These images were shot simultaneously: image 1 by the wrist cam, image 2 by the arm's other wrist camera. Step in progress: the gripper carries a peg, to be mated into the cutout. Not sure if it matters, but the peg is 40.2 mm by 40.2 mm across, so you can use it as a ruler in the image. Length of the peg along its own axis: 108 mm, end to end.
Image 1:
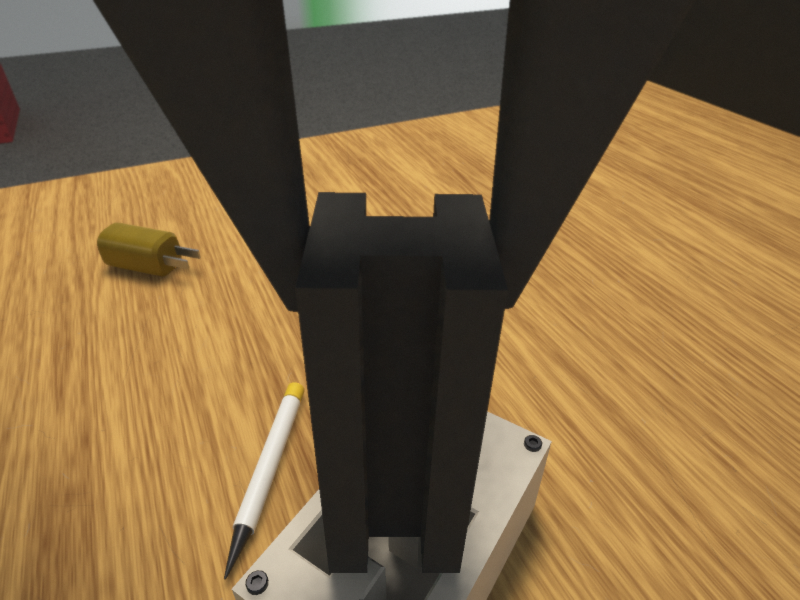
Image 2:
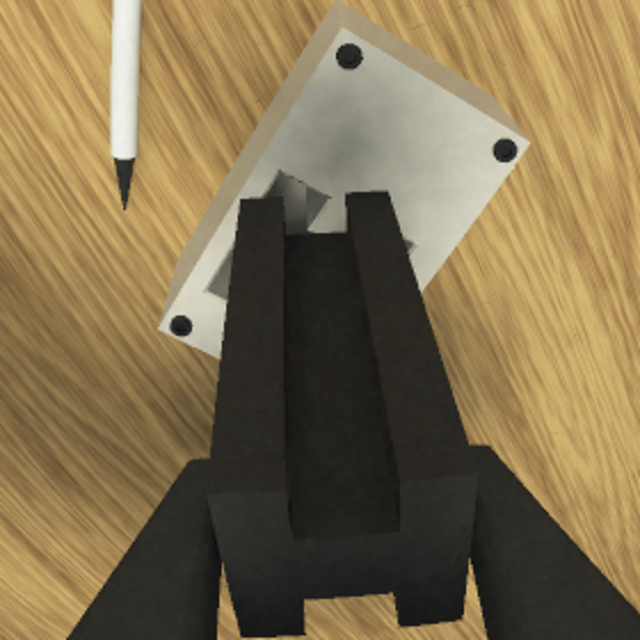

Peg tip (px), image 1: (394,513)
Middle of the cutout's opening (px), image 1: (386,529)
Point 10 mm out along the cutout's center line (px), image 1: (385,513)
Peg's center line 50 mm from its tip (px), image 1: (397,413)
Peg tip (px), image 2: (317,259)
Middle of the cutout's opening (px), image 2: (308,269)
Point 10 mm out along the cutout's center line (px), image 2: (309,288)
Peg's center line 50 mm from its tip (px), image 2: (327,365)
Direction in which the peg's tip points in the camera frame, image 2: [-0.10, -0.33, 0.94]
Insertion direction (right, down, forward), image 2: [-0.08, -0.34, 0.94]
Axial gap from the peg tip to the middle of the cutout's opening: 2 mm
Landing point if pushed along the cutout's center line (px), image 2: (317,255)
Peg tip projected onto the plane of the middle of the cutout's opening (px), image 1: (394,517)

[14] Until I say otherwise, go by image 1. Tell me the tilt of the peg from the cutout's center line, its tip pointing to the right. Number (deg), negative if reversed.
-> -1

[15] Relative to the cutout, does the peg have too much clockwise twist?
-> No.

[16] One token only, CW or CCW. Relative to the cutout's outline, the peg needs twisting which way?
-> CW

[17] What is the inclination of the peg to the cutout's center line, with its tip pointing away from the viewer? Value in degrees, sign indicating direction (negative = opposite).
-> -1

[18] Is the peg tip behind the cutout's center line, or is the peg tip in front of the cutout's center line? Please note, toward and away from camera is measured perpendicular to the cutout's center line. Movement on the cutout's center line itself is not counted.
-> Behind

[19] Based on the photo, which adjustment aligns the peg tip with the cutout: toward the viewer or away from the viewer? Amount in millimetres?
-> Toward, 4 mm

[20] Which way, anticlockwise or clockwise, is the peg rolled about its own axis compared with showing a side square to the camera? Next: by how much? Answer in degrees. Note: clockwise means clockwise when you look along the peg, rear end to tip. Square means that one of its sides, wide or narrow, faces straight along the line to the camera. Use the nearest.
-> Anticlockwise, 1 degree

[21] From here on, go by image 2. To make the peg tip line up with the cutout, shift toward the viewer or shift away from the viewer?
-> Away

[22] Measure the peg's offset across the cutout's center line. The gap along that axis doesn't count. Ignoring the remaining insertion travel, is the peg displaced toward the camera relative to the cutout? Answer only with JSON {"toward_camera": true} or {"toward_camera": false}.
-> {"toward_camera": true}

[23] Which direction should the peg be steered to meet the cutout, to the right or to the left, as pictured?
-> It should be steered to the left.

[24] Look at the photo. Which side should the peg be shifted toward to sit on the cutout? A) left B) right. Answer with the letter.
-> A
